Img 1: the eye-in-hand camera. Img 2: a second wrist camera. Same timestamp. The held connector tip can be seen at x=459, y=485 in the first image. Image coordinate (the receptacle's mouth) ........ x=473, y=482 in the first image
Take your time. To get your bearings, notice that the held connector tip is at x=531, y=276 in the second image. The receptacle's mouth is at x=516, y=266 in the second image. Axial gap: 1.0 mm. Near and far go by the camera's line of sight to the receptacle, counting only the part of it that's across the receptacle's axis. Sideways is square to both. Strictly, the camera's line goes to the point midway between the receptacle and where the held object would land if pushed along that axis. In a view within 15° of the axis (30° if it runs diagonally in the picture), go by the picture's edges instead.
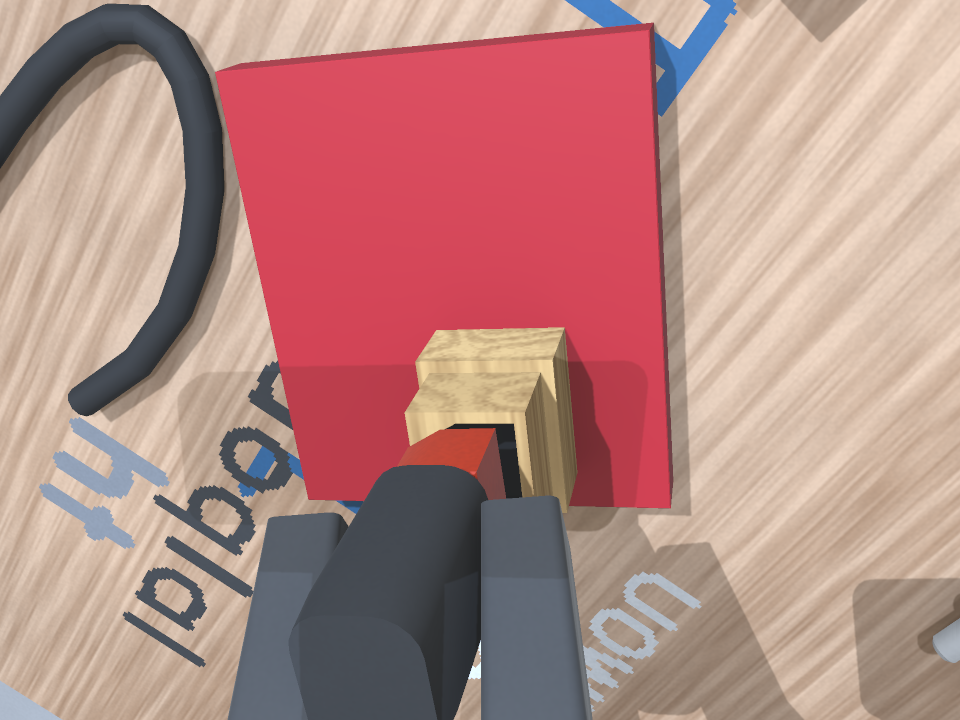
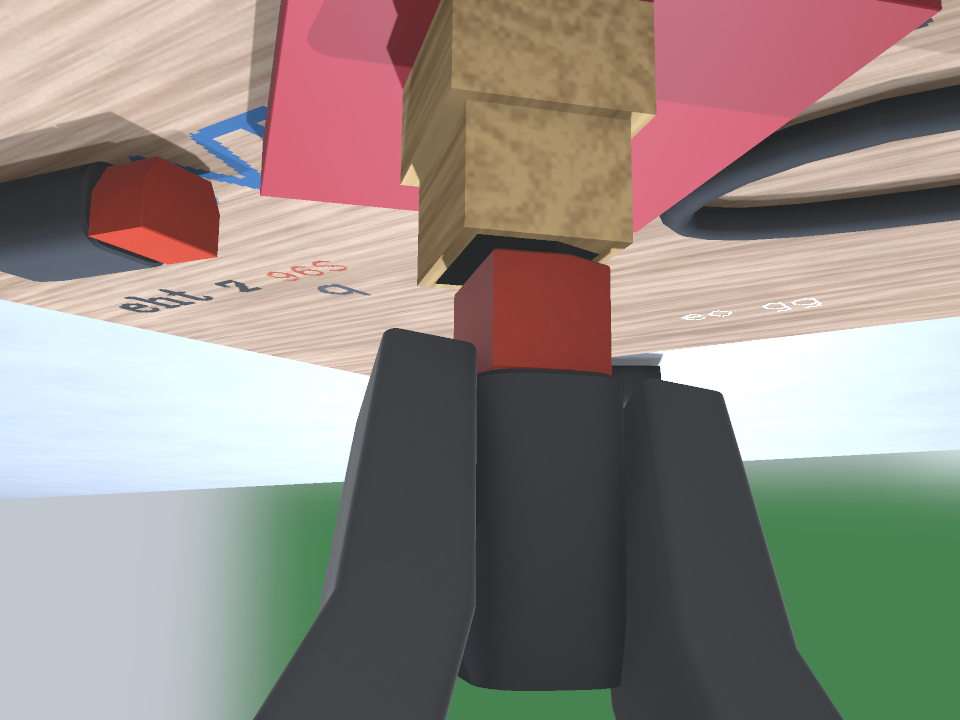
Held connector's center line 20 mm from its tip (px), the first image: x=422, y=567
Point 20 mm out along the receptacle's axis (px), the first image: x=438, y=564
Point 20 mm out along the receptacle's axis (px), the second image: x=515, y=445
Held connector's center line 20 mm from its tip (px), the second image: x=531, y=455
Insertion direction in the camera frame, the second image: [0.01, -0.98, 0.19]
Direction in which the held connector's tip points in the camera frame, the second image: [0.01, -0.98, 0.19]
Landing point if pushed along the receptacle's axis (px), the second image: x=531, y=267
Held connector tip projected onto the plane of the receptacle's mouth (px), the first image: x=461, y=481
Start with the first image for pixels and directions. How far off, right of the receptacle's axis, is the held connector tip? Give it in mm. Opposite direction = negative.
-2
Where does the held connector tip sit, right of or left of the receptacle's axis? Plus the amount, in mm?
2 mm left
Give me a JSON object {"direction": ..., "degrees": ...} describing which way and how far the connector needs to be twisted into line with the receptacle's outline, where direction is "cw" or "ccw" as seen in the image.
{"direction": "cw", "degrees": 2}
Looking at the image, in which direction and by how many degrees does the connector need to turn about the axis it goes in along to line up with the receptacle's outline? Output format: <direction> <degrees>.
clockwise 2
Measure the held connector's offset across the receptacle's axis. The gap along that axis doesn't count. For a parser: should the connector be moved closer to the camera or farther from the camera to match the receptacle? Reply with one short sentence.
It should be moved closer to the camera.
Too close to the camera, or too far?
Too far.
